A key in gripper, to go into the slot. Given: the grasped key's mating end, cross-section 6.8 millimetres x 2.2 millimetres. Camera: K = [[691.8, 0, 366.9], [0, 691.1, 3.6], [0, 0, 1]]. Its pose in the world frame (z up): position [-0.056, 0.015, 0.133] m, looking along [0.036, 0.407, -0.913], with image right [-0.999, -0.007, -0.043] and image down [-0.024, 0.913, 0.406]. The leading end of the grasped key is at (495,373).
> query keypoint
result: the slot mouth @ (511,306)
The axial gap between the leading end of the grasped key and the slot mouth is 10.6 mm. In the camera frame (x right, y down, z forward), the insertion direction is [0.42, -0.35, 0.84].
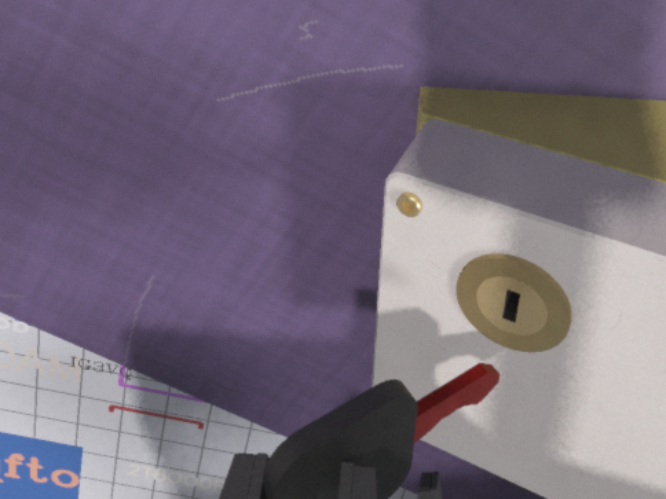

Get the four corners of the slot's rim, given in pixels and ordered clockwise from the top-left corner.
(507,288), (520,293), (515,322), (502,317)

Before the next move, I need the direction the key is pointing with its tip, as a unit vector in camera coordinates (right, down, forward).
[0.84, -0.20, 0.51]

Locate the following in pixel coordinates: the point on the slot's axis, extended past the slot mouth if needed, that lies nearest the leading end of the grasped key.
(495,351)

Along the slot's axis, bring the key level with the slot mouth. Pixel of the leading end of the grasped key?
(510,326)

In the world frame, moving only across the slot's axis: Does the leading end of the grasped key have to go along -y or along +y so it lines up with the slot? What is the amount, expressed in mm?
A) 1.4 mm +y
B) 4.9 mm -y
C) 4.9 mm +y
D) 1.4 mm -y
B

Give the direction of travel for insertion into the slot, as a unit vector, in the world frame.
[-0.38, 0.01, -0.93]

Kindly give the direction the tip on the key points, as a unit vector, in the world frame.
[-0.81, 0.02, -0.58]

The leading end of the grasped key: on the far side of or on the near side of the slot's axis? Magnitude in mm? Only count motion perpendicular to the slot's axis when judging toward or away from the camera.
Far side, 4.8 mm

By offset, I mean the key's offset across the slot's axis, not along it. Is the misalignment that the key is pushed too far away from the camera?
Yes

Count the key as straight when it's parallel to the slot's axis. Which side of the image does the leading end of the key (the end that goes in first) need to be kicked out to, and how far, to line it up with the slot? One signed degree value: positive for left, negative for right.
32°

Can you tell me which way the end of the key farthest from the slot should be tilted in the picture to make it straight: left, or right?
Right
